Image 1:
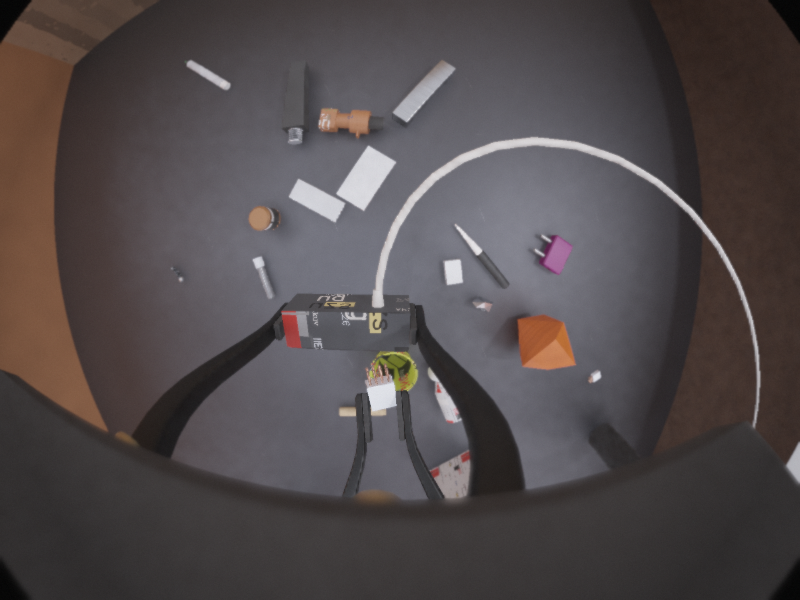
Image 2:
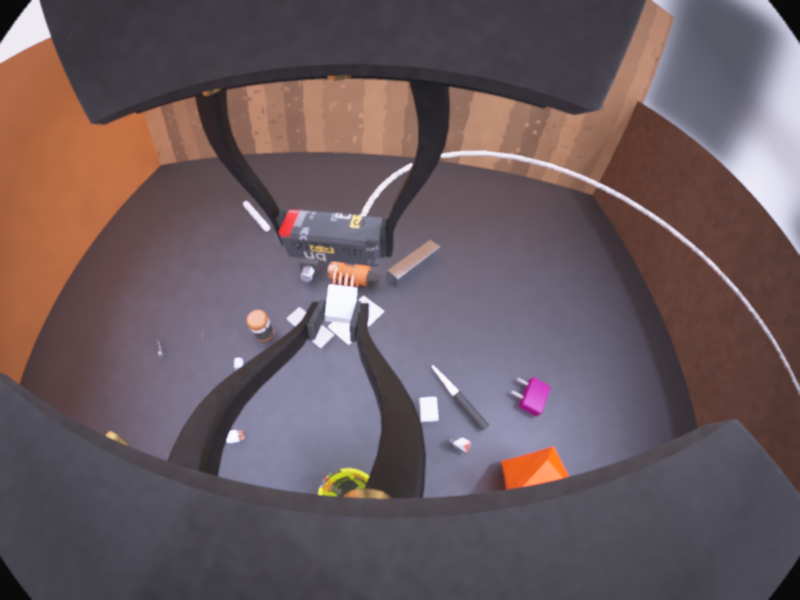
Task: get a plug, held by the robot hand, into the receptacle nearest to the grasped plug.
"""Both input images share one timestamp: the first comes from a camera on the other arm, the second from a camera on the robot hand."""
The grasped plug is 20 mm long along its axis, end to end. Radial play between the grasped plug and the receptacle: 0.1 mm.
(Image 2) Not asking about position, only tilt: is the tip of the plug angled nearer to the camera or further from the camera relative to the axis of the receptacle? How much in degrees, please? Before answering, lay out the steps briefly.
If it were straight, the plug would be seen about 59° from end-on
It's seen about 59° from end-on
Its back end leans 59 - 59 = 0°
Answer: 0 degrees
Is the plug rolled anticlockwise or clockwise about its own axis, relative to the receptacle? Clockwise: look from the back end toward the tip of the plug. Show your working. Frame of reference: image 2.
Across its tip, its midline runs from (333, 273) to (353, 276)
Matched to the receptacle, that would run from (333, 274) to (353, 274)
So it's rolled about 14° clockwise
Answer: clockwise
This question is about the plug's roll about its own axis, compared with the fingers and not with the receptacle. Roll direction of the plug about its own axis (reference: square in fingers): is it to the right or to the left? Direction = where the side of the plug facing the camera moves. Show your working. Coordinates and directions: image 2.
Across its tip, its midline runs from (333, 273) to (353, 276)
Square in the fingers, that would run from (333, 274) to (353, 274)
So it's rolled about 14° to the right
Answer: right
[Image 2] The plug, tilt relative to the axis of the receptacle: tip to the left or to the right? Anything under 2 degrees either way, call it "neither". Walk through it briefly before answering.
Tip at (343, 274)
20 mm back along its center line: (339, 319)
If it were straight, that would be at (332, 317)
The difference has a component of 6.9 px to the right
At about 2.58 px/mm, that's 6.9 / 2.58 = 2.7 mm
Its back end leans asin(2.7 / 20) = 8° that way, so its tip points to the left
Answer: left
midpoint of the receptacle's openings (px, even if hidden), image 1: (378, 344)
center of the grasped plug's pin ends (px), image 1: (376, 367)
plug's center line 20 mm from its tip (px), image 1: (383, 403)
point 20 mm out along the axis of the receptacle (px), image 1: (379, 386)
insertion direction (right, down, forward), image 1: [0.02, -0.93, -0.37]
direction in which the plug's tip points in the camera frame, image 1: [-0.12, -0.91, -0.40]
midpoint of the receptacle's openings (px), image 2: (352, 252)
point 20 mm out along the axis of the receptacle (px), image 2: (341, 291)
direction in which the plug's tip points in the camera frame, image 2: [0.00, -0.90, 0.44]
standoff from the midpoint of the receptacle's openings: 11.4 mm
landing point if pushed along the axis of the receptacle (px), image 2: (349, 253)
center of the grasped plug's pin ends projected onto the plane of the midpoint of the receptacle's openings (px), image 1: (375, 343)
